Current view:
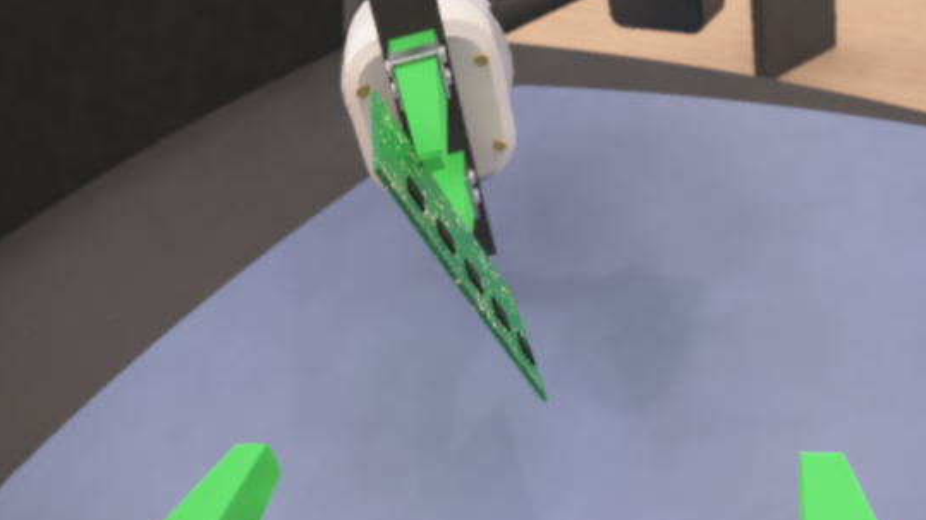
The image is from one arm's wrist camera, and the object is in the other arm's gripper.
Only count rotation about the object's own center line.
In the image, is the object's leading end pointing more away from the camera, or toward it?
Toward
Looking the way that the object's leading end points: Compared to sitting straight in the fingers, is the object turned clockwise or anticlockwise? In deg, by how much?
17 deg clockwise
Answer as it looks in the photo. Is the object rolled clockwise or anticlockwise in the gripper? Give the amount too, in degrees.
17 deg anticlockwise
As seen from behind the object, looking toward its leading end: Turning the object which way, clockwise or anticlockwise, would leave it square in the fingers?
Anticlockwise
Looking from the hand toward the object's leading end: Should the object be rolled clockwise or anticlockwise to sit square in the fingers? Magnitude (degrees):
17 deg anticlockwise
